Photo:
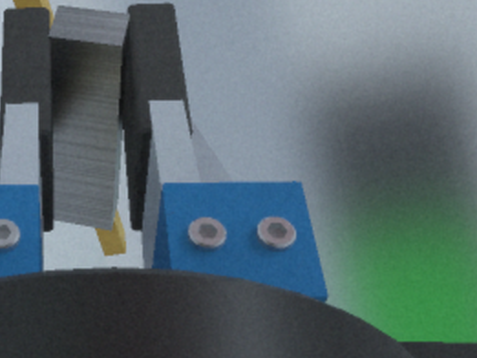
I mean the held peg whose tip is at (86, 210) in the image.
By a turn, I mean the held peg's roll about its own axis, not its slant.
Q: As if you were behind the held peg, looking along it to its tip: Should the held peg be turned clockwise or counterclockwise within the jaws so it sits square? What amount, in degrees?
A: Counterclockwise, 13°
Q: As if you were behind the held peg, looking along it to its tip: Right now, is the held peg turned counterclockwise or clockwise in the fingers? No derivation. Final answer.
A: Clockwise
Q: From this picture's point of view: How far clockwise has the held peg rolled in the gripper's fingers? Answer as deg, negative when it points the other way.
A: 13
